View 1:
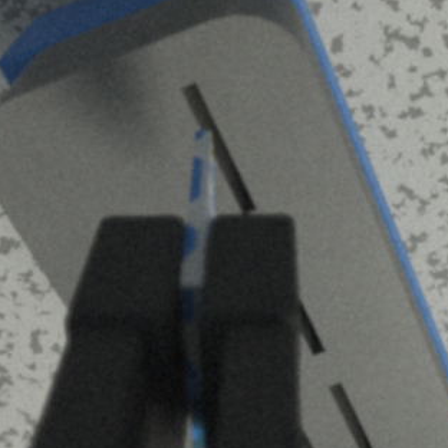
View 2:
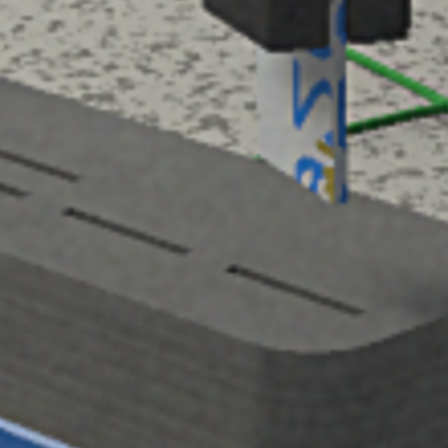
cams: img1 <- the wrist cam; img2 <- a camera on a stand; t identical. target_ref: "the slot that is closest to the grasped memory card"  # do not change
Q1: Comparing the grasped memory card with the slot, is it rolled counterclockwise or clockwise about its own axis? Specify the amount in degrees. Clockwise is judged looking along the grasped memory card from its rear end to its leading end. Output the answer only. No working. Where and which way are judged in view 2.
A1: Clockwise, 22°

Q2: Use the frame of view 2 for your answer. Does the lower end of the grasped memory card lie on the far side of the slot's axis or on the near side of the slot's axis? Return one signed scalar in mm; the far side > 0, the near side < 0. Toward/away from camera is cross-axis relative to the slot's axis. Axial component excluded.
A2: 1.1

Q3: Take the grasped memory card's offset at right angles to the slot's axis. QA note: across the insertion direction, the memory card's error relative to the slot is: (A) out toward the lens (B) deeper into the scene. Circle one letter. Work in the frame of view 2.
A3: B

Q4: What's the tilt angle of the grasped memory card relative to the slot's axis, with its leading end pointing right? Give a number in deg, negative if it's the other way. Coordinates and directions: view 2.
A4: 2

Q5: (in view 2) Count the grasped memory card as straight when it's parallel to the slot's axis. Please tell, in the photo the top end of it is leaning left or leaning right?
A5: left

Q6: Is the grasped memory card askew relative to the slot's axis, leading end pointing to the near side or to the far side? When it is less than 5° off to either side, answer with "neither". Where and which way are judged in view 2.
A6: neither
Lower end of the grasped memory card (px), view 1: (207, 205)
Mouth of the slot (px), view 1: (220, 151)
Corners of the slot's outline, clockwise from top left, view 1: (180, 88), (195, 82), (257, 209), (243, 214)
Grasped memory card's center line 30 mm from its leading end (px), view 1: (197, 364)
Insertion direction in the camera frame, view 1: [-0.06, -0.39, 0.92]
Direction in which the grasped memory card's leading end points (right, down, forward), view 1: [-0.08, -0.42, 0.91]
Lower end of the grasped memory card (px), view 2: (302, 179)
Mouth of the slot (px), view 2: (294, 290)
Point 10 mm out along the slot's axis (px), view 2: (295, 219)
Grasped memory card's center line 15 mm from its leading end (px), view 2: (300, 72)
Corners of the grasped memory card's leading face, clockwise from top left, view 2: (258, 156), (272, 154), (348, 203), (333, 205)
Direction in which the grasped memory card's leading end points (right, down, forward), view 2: [0.03, 0.98, 0.19]
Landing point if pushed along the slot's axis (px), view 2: (300, 287)
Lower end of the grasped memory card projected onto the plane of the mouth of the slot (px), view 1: (212, 155)

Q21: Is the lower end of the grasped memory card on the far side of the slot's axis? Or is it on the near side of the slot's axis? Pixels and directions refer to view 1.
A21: Far side
